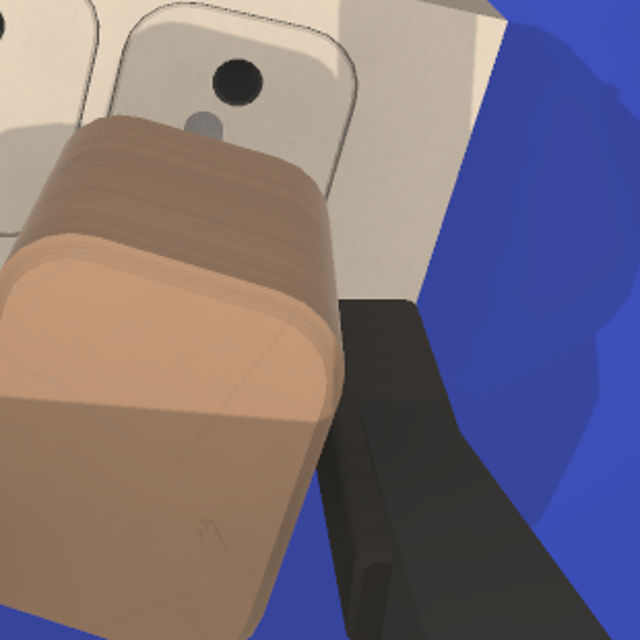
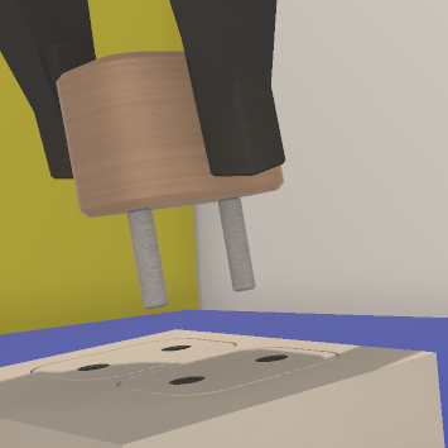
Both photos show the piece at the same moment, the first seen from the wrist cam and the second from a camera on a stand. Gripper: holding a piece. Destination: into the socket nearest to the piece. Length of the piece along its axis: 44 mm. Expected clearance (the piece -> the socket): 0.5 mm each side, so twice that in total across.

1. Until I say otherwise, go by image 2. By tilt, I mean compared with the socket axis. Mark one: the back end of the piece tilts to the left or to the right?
left

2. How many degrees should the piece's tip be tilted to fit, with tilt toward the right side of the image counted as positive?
-3°

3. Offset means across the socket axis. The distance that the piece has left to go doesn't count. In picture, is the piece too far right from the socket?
No

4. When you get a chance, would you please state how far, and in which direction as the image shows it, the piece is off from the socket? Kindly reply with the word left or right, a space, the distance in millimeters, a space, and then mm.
left 3.7 mm

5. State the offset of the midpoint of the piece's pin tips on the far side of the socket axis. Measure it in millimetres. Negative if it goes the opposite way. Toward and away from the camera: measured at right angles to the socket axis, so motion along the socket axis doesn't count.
2.9

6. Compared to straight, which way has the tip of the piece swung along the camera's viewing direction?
Toward the camera

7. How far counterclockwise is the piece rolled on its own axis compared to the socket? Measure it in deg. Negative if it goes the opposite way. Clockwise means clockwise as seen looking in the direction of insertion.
-2

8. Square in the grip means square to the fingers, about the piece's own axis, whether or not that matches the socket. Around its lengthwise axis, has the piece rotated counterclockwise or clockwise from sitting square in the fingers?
Clockwise
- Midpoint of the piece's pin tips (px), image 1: (182, 203)
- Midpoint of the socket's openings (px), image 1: (219, 152)
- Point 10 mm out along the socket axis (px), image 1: (222, 187)
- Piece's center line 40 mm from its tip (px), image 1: (135, 433)
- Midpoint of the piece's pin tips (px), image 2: (202, 298)
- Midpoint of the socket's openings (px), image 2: (230, 369)
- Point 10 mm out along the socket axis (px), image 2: (224, 316)
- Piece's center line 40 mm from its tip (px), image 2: (164, 85)
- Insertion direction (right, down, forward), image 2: [0.08, 0.99, 0.12]
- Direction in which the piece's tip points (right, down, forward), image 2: [0.15, 0.99, 0.07]
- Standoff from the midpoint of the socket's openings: 13.4 mm
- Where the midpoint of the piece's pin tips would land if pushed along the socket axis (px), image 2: (210, 368)
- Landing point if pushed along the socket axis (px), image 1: (182, 154)

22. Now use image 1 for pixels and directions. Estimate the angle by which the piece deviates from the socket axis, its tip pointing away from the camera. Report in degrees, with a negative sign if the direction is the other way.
1
